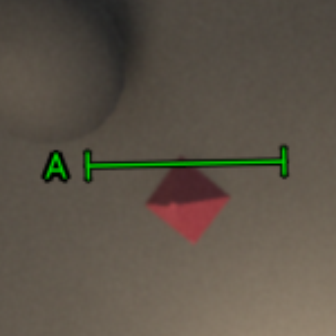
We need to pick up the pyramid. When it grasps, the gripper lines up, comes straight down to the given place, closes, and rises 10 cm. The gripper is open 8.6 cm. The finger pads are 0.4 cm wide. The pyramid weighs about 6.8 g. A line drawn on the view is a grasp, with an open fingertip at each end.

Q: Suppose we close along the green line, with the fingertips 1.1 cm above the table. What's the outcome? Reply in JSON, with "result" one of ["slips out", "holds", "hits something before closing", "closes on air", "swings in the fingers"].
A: {"result": "closes on air"}
